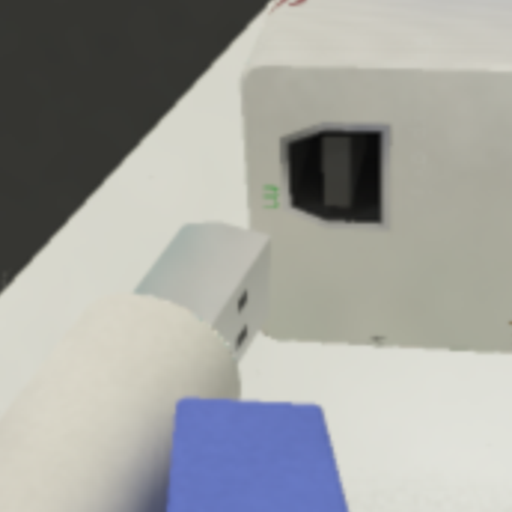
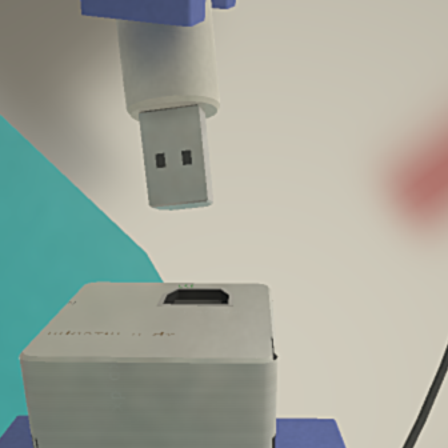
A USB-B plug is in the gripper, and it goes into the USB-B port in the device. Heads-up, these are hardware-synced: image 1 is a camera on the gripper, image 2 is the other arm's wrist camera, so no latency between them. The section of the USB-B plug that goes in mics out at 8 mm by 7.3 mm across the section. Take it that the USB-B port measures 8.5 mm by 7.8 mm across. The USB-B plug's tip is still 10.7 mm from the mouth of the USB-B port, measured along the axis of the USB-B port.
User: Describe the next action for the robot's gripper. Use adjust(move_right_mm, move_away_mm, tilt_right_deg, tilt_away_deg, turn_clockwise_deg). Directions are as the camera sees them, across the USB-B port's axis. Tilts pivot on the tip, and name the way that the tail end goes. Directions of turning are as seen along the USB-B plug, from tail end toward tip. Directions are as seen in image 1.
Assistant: adjust(6.1, -4.2, 10, -9, -6)

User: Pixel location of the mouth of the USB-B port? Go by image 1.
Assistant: (335, 176)

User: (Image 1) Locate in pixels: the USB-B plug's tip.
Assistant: (227, 262)

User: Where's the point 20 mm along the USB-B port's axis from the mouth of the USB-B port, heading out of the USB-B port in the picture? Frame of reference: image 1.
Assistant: (297, 310)

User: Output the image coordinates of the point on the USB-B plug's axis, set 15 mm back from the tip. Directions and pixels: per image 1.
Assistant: (143, 385)

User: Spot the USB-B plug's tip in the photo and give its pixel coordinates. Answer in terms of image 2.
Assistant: (184, 206)

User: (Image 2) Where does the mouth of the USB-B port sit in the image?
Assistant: (197, 296)

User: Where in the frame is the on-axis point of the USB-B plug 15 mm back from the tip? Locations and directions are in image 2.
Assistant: (172, 89)

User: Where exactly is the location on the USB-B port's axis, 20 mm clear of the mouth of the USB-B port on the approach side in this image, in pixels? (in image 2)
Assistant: (193, 135)

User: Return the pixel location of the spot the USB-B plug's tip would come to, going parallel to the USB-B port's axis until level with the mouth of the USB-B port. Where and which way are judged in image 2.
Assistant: (187, 283)

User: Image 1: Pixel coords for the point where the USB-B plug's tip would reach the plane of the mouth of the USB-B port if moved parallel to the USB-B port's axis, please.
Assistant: (252, 196)
